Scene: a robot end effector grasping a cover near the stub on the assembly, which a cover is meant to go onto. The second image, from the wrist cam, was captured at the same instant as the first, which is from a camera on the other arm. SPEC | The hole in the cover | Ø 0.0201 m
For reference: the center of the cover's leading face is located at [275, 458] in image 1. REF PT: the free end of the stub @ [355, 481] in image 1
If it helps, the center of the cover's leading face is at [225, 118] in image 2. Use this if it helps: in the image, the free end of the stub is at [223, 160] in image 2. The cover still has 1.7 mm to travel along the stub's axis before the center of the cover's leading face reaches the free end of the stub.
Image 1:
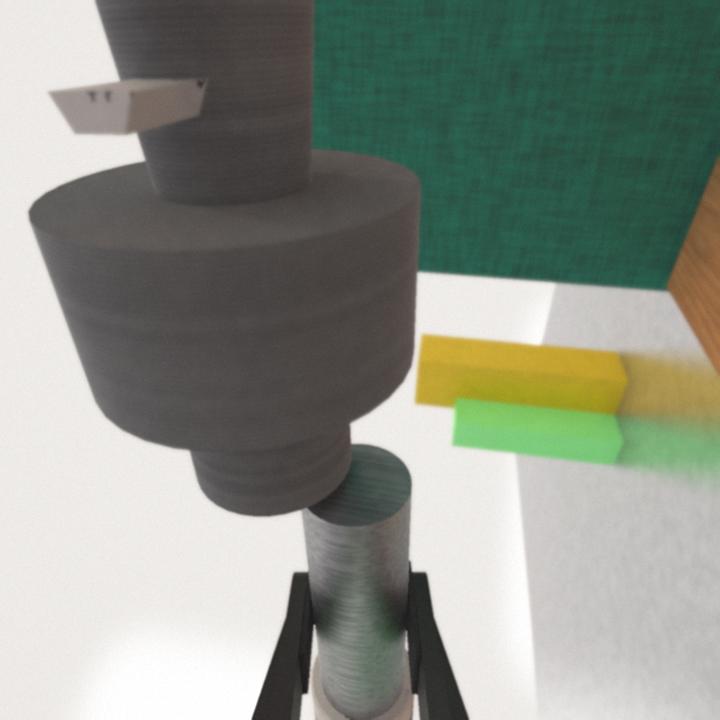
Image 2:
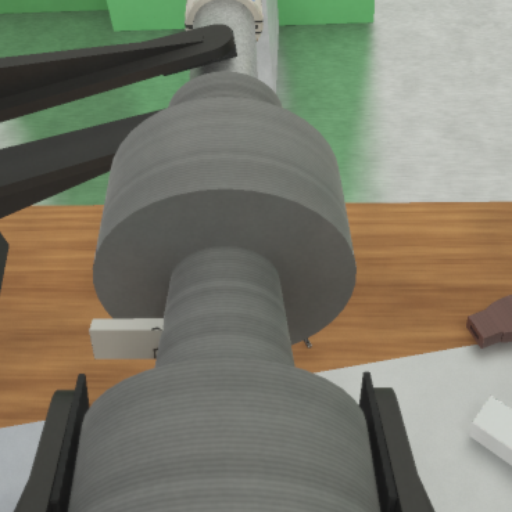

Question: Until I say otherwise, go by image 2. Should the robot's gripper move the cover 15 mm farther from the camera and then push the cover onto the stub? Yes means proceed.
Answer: Yes. It's already straight, so go ahead.
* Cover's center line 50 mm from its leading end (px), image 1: [232, 164]
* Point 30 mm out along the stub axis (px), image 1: [349, 328]
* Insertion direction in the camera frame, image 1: [0.02, 0.85, 0.53]
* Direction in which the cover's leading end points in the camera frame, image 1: [0.02, 0.85, 0.53]
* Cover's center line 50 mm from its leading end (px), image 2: [225, 293]
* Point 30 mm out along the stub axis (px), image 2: [222, 254]
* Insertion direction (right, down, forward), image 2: [-0.02, -0.62, 0.79]
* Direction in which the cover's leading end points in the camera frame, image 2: [-0.02, -0.62, 0.79]
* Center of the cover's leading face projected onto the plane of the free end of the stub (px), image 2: [225, 113]
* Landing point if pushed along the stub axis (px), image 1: [276, 464]
